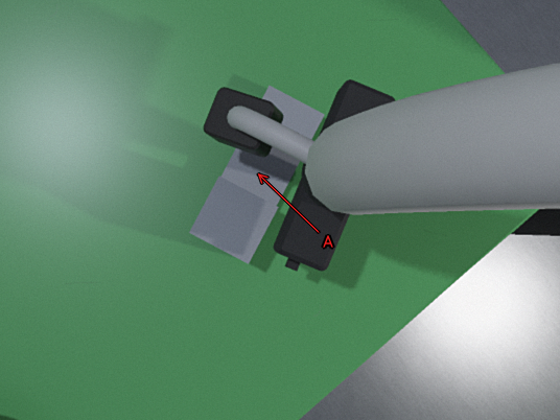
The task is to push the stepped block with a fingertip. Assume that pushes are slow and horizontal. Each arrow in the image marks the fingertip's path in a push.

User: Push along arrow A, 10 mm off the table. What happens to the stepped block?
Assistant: It slides, and turns counterclockwise by about 20° (seen from above).
